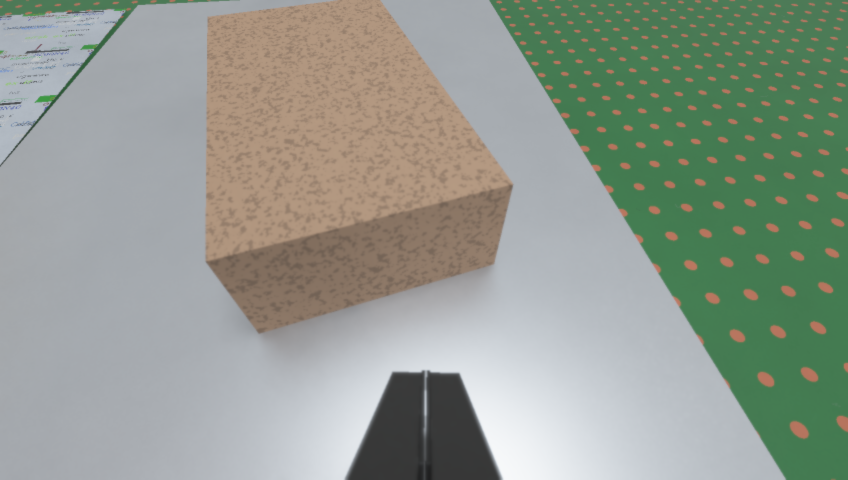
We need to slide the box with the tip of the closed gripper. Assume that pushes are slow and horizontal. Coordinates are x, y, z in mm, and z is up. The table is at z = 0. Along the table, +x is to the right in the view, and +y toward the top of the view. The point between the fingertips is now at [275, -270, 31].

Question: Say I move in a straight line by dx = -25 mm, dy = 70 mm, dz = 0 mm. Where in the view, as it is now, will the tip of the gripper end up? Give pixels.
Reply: [356, 192]

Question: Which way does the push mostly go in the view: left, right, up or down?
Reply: up

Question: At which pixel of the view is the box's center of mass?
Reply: [331, 124]

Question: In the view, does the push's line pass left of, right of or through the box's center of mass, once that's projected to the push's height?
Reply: Through it

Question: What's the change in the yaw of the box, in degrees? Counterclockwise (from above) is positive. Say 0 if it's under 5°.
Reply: 0
